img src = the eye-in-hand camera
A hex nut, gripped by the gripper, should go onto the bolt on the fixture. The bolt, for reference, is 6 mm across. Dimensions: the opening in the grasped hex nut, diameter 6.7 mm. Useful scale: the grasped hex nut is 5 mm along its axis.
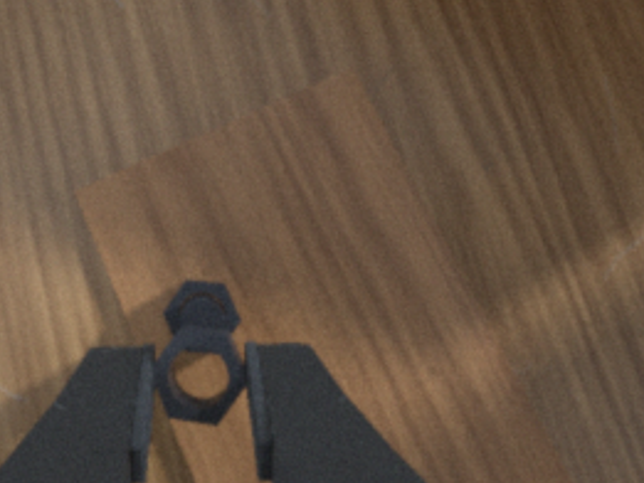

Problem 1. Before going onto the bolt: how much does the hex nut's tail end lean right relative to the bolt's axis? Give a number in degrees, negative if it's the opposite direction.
-6
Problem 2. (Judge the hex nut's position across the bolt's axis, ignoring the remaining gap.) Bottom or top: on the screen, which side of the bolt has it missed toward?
bottom
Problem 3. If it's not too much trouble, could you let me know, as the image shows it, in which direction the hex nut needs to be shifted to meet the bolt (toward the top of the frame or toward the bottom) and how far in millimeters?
Toward the top of the frame, 5 mm
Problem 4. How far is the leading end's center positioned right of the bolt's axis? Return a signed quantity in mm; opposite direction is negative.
0
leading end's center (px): (202, 368)
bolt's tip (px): (202, 322)
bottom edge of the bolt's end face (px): (202, 347)
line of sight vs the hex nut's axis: 12 degrees
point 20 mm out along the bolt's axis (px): (202, 341)
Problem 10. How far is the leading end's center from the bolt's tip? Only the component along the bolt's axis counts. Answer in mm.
Unclear when looking along the axis: probably 0 to 9 mm. A look from the side would help.
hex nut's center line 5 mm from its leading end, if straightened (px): (202, 375)
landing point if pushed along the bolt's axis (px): (202, 367)
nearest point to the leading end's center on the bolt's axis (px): (202, 323)
